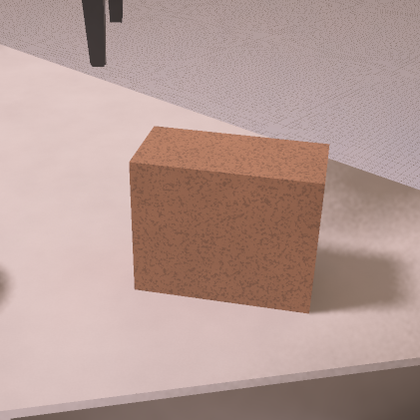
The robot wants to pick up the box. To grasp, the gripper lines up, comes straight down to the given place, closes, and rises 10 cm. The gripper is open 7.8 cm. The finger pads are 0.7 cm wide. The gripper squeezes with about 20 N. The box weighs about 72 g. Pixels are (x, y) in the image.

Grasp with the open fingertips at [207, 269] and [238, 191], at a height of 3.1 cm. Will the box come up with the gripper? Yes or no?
Yes
